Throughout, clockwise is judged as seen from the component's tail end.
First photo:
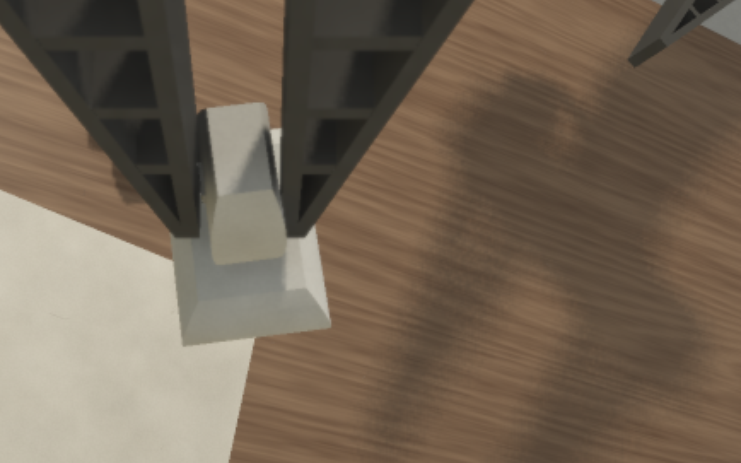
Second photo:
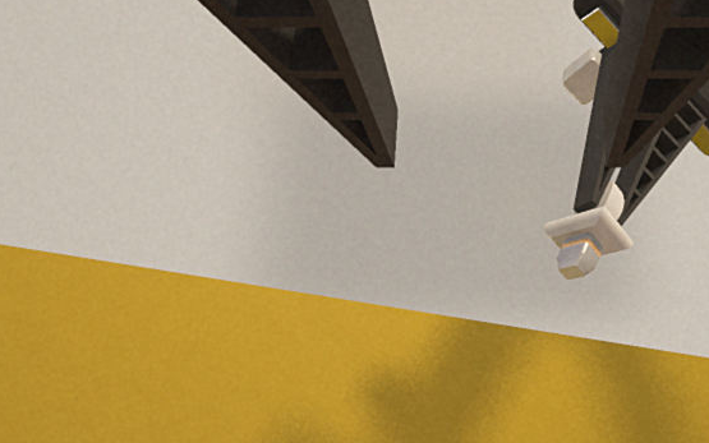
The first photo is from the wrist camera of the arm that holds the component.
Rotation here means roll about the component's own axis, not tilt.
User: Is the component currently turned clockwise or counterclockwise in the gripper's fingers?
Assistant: Counterclockwise

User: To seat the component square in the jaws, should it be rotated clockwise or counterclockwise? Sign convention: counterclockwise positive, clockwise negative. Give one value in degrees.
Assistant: -8
